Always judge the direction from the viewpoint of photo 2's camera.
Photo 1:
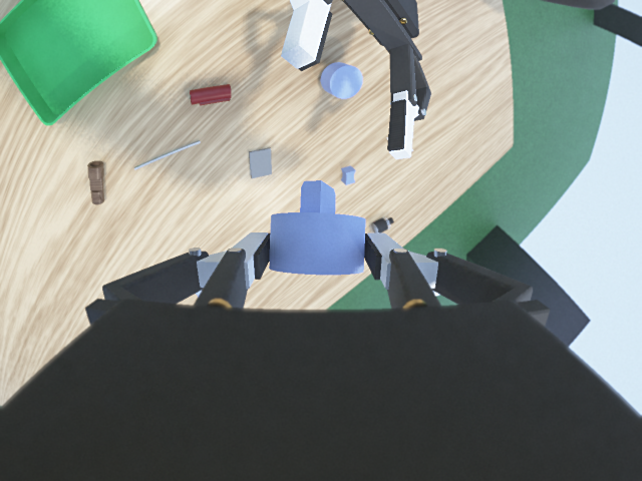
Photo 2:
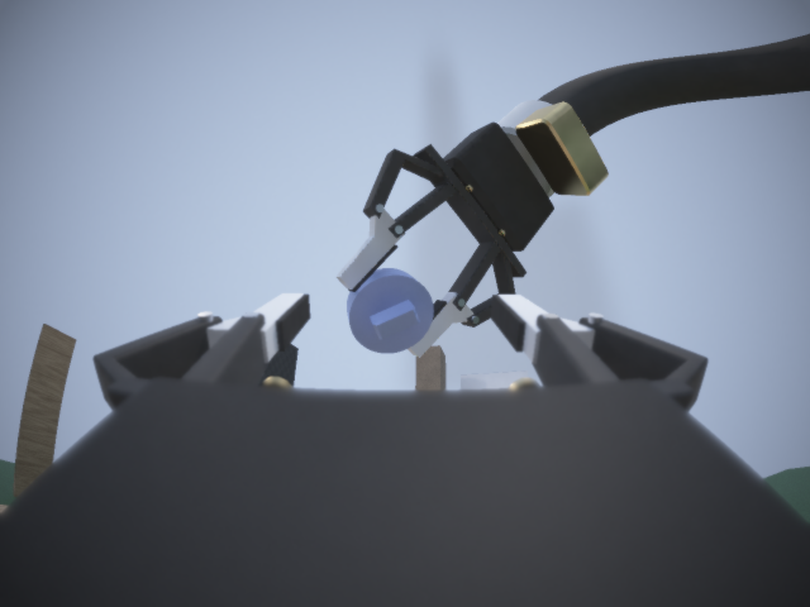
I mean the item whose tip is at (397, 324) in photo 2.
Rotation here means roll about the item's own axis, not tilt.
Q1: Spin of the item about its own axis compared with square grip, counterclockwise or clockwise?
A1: clockwise

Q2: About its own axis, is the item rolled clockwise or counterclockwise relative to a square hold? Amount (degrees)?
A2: clockwise, 20°
